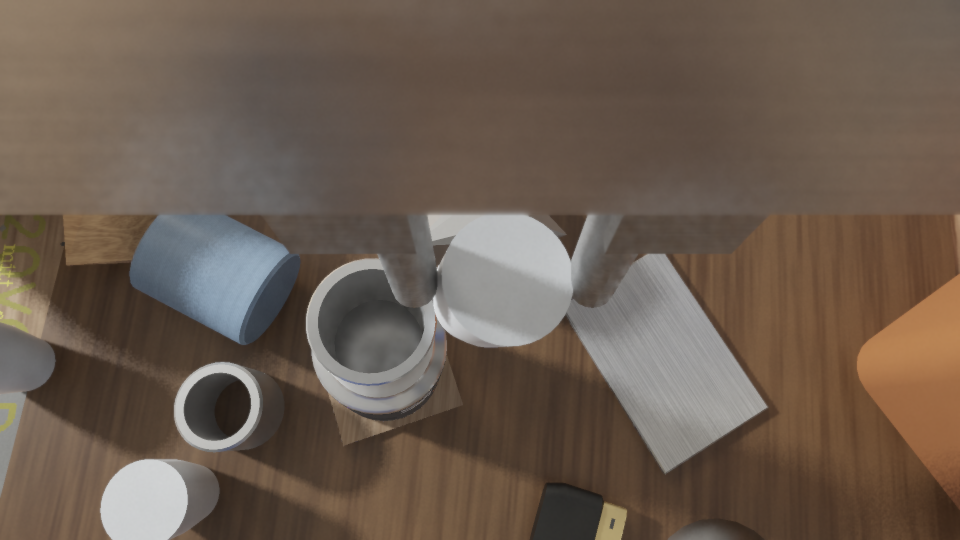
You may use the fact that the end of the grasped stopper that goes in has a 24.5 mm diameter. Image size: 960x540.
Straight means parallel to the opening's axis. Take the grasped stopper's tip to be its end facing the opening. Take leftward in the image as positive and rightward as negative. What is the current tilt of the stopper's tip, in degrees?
6.1°
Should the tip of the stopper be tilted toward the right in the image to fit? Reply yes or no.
yes
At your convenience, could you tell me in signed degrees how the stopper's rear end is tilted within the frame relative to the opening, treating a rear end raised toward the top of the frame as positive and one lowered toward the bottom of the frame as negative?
-5.2°
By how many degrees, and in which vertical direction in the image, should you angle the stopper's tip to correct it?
5.2° down
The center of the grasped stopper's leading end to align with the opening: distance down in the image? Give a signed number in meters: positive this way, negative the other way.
0.0047
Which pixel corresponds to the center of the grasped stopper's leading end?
(473, 301)
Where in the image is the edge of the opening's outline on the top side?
(374, 269)
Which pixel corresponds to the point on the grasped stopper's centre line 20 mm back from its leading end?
(492, 289)
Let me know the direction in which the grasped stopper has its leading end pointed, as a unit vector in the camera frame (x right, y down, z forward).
[-0.20, 0.17, 0.96]
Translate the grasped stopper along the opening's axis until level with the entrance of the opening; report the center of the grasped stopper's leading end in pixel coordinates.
(472, 303)
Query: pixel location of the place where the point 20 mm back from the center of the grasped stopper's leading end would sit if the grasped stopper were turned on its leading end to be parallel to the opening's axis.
(482, 280)
